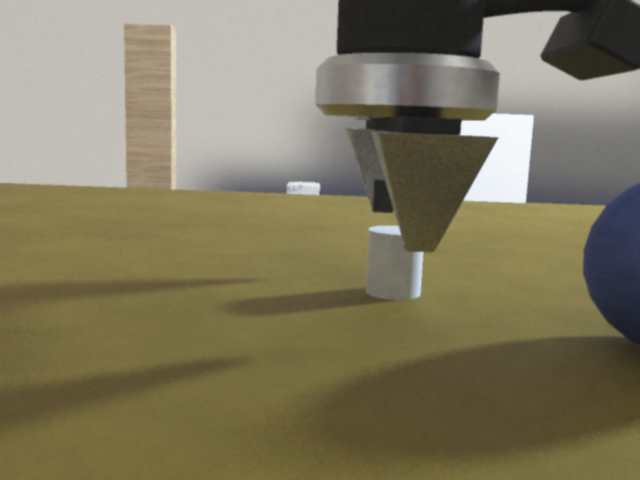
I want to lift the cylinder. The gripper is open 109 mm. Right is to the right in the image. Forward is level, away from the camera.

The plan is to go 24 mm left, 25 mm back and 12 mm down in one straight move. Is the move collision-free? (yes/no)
yes
